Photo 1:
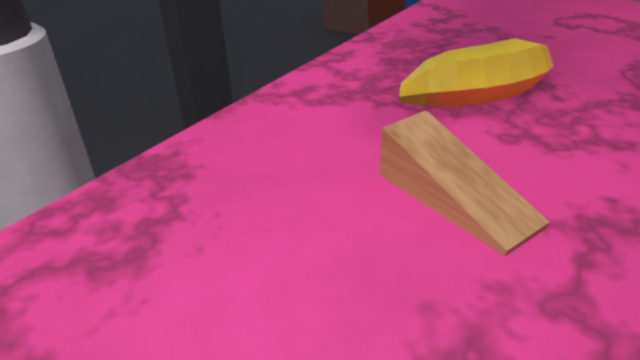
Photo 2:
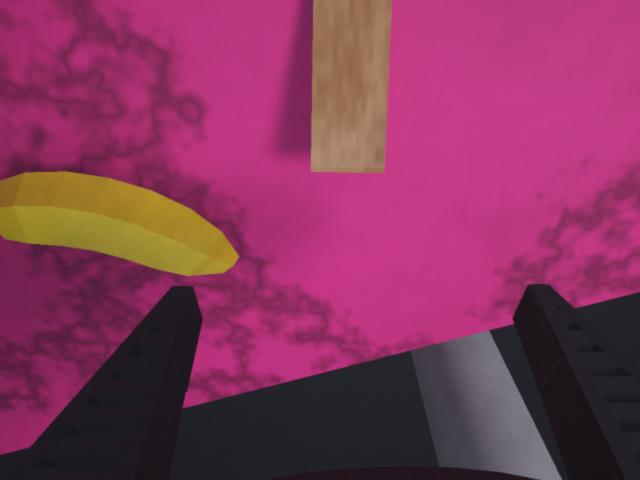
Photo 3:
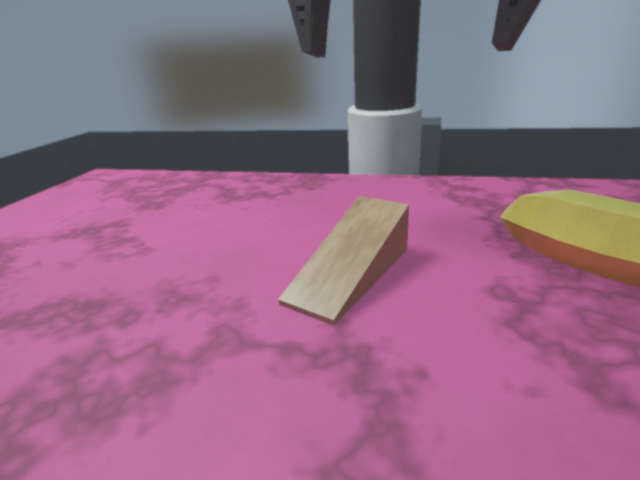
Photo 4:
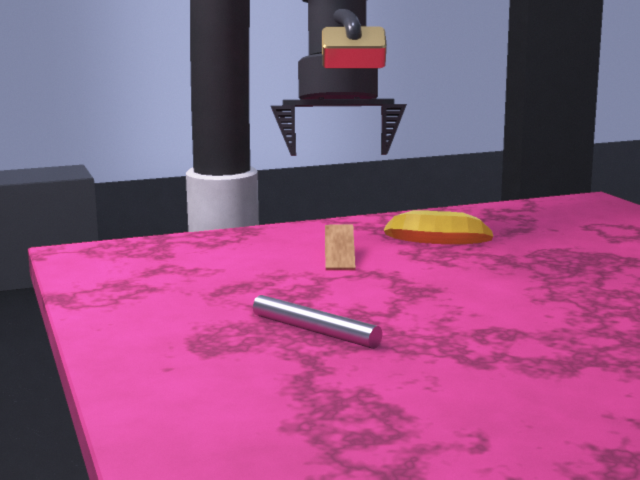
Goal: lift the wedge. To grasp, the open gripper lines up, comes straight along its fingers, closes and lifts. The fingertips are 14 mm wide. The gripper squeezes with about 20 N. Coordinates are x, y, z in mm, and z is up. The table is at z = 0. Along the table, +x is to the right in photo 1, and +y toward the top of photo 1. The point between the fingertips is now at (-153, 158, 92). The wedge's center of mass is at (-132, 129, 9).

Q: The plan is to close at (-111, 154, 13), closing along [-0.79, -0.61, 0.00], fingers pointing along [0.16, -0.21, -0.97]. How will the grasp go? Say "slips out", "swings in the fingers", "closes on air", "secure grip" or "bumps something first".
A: bumps something first
